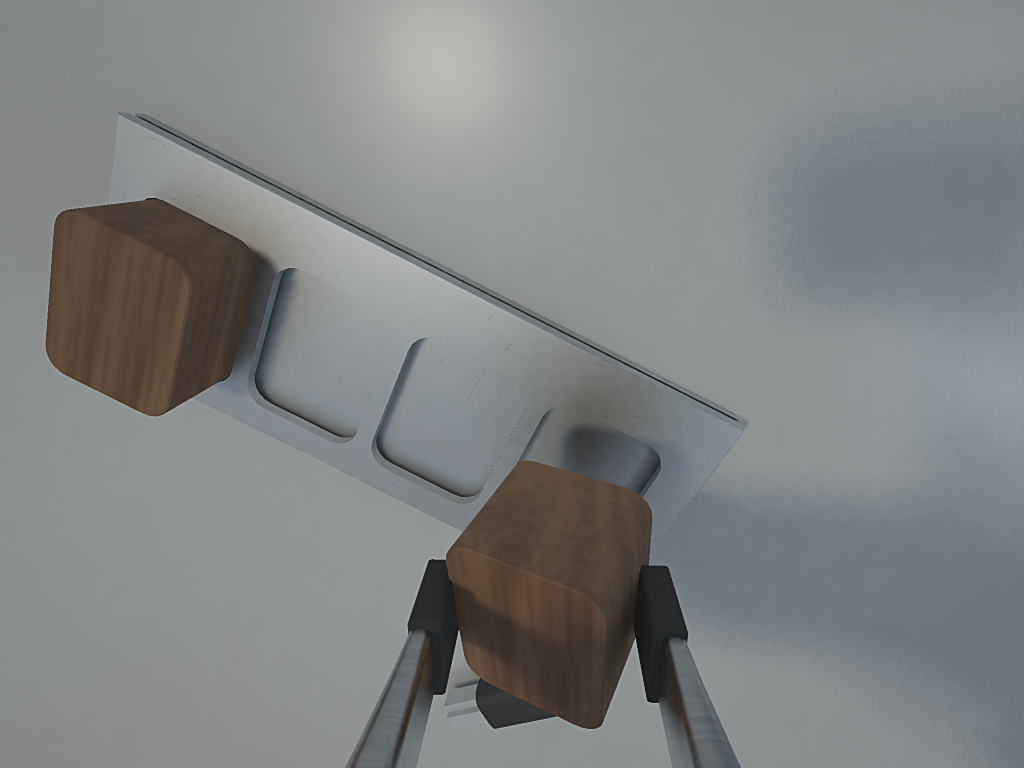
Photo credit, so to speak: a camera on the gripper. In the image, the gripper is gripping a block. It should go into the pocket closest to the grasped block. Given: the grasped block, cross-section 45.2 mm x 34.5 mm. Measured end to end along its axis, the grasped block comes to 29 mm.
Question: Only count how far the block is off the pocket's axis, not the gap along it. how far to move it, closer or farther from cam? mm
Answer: farther, 1 mm
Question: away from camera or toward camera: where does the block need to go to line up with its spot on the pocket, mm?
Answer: away from camera, 1 mm
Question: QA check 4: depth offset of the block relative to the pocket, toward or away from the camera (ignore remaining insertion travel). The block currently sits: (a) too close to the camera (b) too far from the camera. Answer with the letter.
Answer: a
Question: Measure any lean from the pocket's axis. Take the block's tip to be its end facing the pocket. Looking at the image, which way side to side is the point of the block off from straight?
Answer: Right
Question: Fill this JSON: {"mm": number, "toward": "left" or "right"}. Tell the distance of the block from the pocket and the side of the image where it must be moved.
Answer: {"mm": 4, "toward": "left"}
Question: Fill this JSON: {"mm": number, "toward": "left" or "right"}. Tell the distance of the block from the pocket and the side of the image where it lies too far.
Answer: {"mm": 4, "toward": "right"}
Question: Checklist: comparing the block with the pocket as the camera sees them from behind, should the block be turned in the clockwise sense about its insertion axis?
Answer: Yes
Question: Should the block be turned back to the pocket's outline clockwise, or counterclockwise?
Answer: clockwise
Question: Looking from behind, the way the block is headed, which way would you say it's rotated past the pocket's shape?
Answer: Counterclockwise.
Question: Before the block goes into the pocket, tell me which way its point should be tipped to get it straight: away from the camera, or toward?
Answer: Away
